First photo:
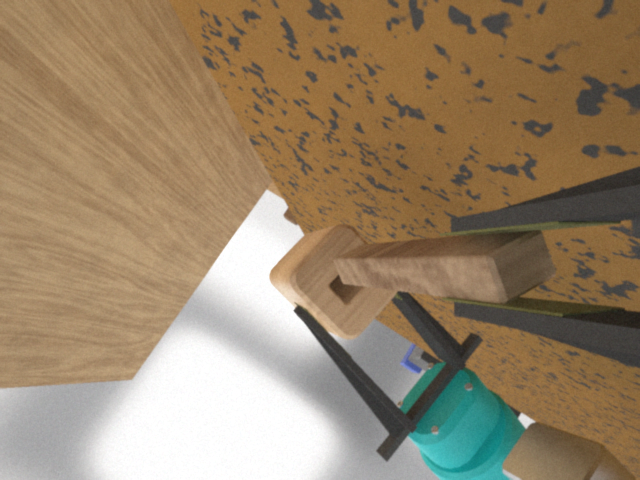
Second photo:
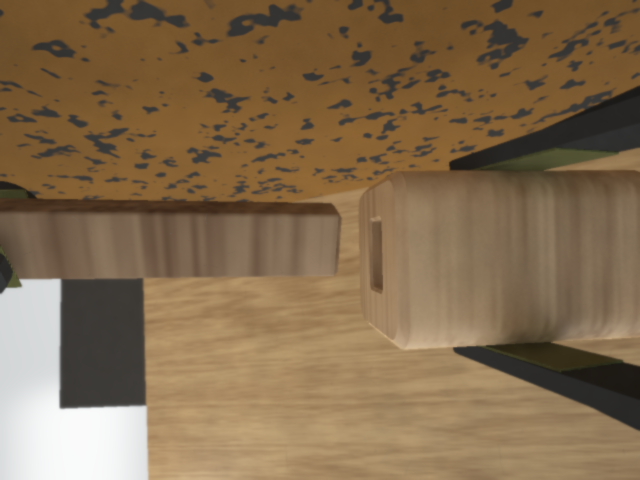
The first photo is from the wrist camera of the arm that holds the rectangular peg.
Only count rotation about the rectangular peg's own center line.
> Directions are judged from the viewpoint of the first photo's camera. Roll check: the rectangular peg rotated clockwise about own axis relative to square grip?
no
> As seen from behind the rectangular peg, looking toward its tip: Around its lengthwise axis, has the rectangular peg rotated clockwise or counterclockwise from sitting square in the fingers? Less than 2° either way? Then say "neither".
counterclockwise
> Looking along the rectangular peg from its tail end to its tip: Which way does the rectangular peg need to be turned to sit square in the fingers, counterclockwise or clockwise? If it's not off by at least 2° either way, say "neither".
clockwise
